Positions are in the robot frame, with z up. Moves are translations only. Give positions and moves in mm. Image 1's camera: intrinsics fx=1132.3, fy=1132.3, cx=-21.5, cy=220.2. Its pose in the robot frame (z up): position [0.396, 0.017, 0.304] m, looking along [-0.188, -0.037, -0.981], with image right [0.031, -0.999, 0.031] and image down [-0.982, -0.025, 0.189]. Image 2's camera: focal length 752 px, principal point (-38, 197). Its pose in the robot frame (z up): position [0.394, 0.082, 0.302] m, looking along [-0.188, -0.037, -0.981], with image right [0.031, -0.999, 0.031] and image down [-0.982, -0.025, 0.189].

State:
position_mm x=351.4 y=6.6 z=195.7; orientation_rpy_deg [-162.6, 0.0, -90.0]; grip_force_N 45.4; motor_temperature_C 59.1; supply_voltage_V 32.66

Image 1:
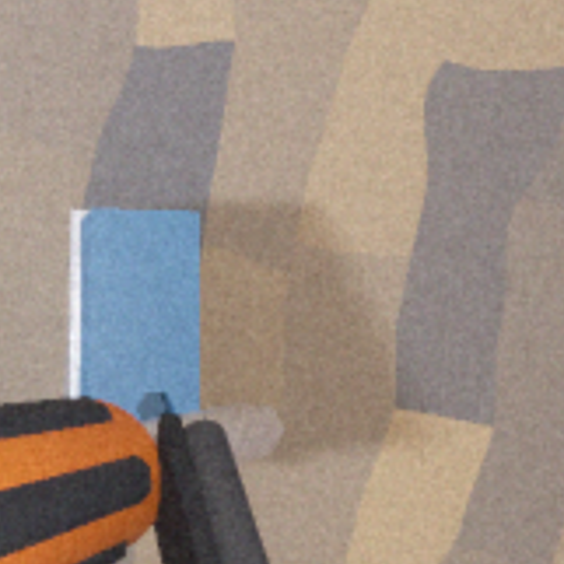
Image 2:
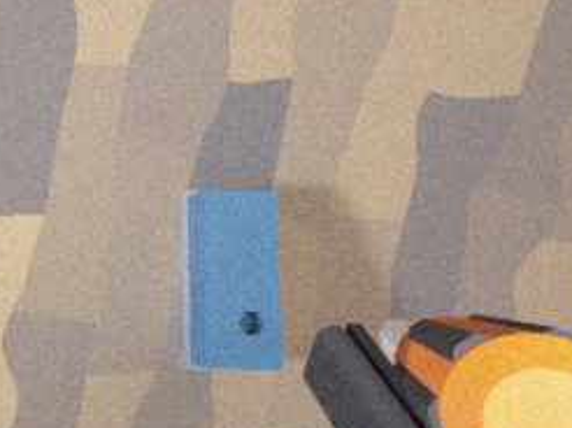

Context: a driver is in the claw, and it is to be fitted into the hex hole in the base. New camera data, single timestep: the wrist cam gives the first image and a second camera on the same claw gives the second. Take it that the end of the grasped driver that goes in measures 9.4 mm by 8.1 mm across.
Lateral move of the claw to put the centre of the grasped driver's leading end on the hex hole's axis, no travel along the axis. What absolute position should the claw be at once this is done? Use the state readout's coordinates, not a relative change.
x=350.5 y=6.7 z=196.0

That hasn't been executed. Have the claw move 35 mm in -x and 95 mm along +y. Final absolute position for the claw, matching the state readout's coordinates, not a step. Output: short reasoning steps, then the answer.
Now at x=351.4 y=6.6 z=195.7
Move by x=-35.0 y=95.0 z=0.0
x: 351.4 - 35.0 = 316.4
y: 6.6 + 95.0 = 101.6
z: 195.7 + 0.0 = 195.7
Answer: x=316.4 y=101.6 z=195.7
